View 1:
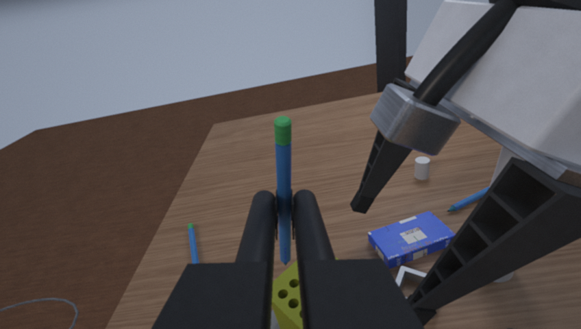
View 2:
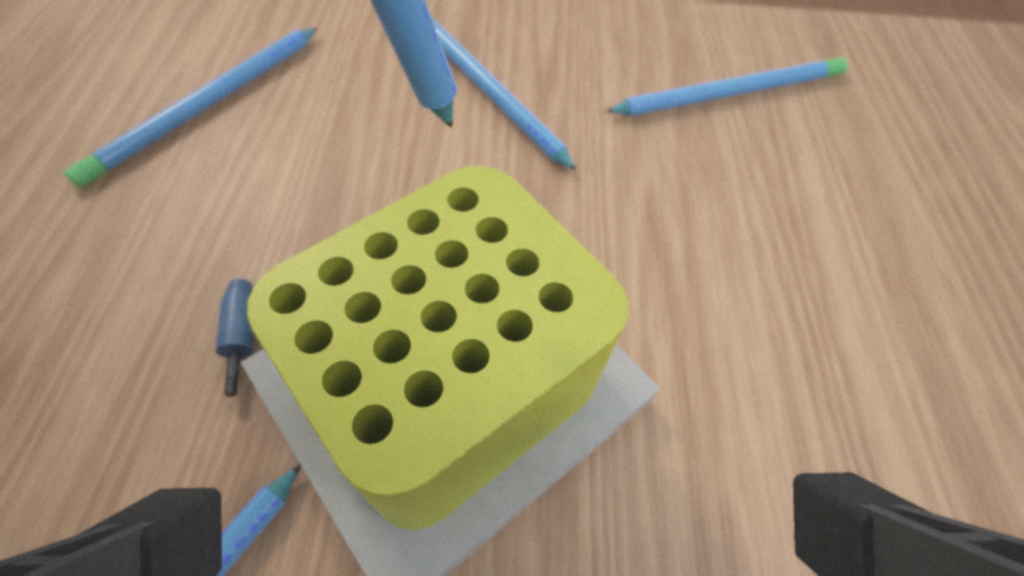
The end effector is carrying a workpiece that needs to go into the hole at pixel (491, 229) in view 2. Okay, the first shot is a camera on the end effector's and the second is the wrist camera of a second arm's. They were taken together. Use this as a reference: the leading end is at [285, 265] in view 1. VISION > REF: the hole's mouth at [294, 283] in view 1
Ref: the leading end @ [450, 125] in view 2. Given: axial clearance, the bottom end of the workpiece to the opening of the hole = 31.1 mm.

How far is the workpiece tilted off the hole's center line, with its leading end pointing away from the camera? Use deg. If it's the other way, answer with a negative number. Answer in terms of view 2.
9
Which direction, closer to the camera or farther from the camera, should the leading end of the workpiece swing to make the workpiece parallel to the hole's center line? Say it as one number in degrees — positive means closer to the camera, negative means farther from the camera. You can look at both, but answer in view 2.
9
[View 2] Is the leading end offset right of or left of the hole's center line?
Left
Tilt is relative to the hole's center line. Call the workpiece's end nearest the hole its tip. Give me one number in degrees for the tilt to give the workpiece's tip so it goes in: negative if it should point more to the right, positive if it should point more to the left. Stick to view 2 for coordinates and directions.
+12°
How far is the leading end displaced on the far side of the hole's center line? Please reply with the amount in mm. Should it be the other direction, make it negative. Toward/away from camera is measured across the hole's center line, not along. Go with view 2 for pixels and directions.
1.5
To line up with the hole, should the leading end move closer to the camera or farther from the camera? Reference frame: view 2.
Closer
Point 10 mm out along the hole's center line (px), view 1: [291, 274]
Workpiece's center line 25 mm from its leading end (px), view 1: [285, 244]
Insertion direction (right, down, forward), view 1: [0.19, 0.84, 0.50]
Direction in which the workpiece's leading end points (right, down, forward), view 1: [0.00, 0.75, 0.67]
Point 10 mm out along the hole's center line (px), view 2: [492, 202]
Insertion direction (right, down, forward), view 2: [-0.04, 0.52, 0.85]
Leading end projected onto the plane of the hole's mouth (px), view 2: [457, 225]
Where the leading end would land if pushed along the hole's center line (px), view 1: [293, 293]
